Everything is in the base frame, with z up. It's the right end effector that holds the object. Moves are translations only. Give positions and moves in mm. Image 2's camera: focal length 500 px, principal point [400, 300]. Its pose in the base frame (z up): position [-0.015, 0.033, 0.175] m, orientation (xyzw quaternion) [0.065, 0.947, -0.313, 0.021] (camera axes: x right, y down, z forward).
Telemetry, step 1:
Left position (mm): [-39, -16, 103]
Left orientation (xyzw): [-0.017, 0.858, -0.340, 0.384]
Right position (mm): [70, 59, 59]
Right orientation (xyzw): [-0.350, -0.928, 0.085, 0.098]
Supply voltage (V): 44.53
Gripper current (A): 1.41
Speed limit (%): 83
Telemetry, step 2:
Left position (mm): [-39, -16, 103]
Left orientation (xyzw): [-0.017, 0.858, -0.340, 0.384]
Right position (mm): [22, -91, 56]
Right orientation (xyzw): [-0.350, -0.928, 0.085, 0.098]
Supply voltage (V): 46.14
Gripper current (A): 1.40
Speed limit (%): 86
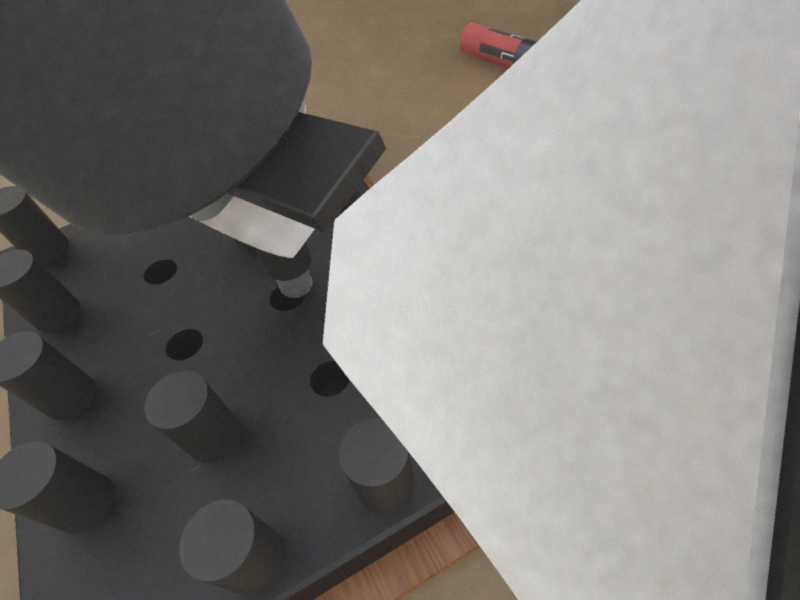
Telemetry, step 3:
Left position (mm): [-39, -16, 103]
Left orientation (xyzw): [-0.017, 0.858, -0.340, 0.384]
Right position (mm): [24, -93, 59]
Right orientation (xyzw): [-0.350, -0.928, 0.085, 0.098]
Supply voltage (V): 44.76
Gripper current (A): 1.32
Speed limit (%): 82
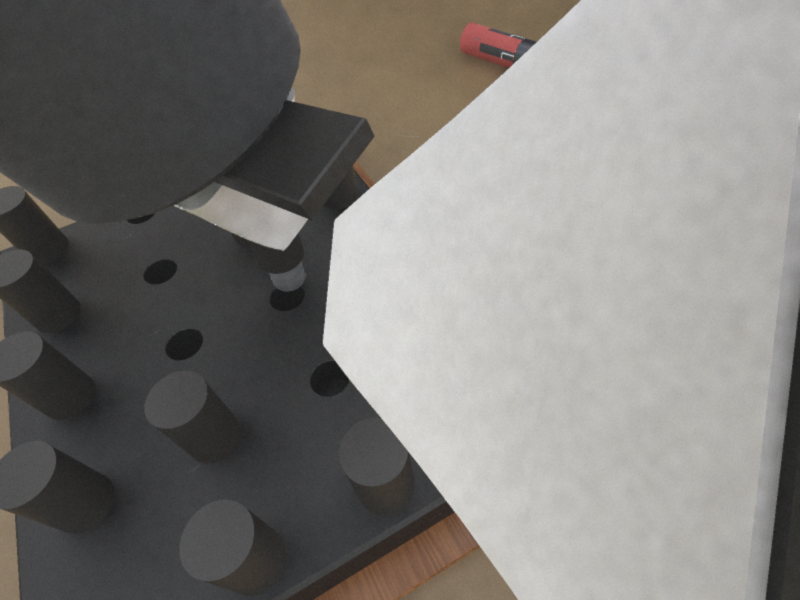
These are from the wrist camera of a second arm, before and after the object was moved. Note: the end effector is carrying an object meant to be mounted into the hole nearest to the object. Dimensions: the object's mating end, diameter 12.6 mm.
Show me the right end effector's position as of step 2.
[22, -91, 56]
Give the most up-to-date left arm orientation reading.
[-0.017, 0.858, -0.340, 0.384]
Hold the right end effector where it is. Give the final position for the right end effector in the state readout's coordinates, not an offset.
[24, -93, 59]
